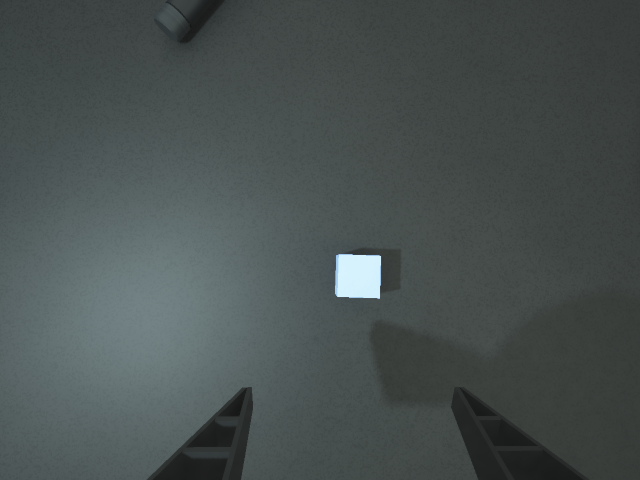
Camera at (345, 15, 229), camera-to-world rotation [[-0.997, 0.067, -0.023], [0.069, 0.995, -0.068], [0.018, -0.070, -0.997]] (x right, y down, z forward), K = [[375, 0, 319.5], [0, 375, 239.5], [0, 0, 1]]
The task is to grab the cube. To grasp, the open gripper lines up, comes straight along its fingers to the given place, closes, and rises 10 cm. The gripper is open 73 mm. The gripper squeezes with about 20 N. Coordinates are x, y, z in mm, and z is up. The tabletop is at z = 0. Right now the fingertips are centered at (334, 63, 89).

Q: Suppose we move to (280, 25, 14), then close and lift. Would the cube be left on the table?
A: Yes.
